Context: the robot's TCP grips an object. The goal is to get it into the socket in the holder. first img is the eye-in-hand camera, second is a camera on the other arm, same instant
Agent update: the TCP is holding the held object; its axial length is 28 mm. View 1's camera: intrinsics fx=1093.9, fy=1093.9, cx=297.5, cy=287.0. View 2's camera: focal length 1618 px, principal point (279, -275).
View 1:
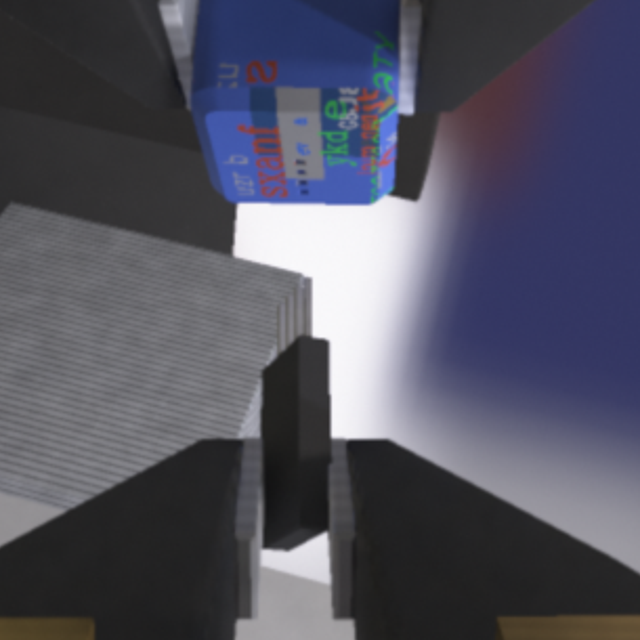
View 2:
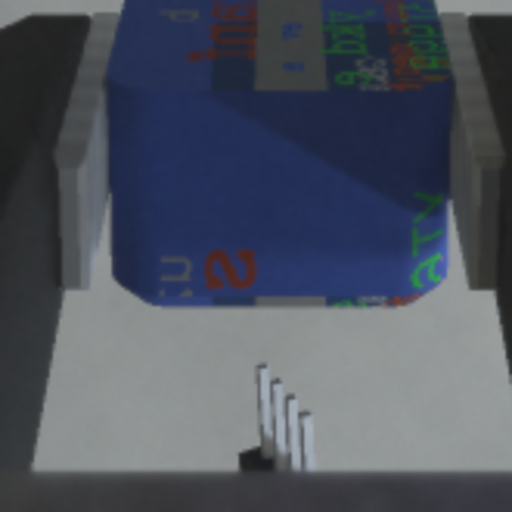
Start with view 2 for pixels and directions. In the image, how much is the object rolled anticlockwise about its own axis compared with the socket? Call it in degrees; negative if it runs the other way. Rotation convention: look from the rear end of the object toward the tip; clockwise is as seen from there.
-25
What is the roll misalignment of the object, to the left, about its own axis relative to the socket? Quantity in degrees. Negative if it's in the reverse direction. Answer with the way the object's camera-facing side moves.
-25
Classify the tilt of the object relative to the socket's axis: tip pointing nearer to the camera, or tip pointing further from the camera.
further
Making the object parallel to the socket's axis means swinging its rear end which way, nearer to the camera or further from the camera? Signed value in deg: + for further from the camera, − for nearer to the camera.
3
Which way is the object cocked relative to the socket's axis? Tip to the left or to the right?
left
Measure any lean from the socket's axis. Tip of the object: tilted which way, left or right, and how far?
3° to the left
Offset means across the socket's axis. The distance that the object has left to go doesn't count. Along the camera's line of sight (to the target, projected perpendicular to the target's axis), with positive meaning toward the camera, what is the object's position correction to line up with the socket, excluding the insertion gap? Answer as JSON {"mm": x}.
{"mm": -1}
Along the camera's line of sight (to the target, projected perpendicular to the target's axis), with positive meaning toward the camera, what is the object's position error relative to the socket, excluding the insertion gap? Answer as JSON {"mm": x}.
{"mm": 1}
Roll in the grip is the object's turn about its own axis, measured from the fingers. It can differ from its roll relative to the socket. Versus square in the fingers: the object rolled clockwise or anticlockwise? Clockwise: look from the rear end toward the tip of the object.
clockwise
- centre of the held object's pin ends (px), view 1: (294, 291)
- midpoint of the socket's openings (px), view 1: (301, 178)
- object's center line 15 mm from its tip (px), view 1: (294, 419)
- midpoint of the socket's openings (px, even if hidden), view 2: (284, 196)
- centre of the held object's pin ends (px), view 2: (283, 389)
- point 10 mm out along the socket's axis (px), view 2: (284, 318)
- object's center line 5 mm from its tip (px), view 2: (286, 450)
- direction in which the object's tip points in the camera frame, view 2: [-0.05, -0.99, -0.14]
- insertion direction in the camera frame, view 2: [0.00, -0.98, -0.20]
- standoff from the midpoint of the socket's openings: 15 mm
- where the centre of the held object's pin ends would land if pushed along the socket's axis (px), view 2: (283, 206)
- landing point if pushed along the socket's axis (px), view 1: (300, 172)
